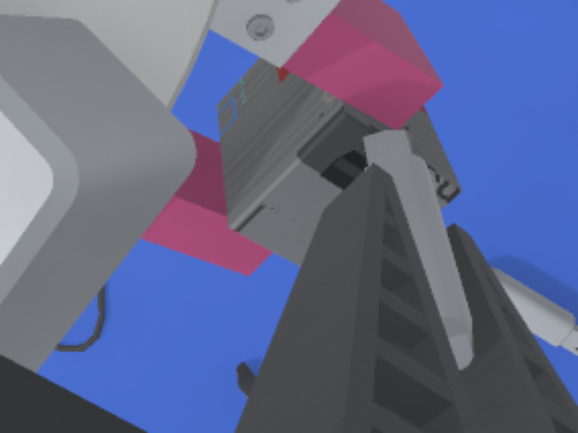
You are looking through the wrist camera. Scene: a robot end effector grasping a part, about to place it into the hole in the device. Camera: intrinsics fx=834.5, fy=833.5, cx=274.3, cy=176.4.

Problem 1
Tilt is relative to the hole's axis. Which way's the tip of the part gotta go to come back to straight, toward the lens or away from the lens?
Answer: Toward
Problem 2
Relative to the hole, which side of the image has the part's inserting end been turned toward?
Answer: Right
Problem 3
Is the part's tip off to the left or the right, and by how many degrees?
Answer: The right, 4°
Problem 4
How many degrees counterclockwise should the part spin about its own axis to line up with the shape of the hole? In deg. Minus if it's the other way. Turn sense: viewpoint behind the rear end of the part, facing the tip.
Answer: 31
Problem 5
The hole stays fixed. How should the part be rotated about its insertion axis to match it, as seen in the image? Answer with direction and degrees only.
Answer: counterclockwise 31 degrees
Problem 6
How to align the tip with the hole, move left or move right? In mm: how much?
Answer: left, 7.6 mm
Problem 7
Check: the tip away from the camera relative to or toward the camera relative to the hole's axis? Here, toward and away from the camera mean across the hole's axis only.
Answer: toward
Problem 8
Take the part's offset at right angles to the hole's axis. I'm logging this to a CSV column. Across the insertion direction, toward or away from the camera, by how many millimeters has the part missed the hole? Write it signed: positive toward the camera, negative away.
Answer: 3.0
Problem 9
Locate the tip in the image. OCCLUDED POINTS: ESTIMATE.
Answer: (389, 149)
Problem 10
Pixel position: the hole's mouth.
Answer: (351, 172)
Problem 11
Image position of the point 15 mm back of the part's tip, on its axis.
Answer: (400, 196)
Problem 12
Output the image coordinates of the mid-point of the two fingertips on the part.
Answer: (397, 222)
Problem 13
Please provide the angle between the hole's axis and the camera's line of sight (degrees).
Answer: 39 deg
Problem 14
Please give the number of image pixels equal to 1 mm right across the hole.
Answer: 5.6
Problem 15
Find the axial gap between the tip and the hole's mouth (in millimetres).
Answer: 0.9 mm
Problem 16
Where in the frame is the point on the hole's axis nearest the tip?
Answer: (352, 175)
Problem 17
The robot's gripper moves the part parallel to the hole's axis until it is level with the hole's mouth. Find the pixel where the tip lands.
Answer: (388, 146)
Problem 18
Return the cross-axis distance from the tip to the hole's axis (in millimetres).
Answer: 8.2 mm
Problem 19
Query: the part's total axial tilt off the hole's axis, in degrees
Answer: 8 deg
